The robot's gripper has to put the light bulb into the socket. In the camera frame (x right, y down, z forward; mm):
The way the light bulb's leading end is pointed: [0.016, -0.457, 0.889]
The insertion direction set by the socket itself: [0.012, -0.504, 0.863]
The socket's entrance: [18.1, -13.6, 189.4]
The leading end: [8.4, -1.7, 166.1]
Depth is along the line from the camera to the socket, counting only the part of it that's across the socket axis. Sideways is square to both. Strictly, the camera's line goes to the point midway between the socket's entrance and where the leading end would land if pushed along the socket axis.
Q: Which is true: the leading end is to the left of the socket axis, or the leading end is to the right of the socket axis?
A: left
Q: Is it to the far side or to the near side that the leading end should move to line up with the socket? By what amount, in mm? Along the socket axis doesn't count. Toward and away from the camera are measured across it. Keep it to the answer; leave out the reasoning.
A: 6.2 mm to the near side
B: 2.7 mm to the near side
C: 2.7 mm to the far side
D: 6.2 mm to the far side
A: C
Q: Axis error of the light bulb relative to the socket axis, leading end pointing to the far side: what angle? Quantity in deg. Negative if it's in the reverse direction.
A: +3
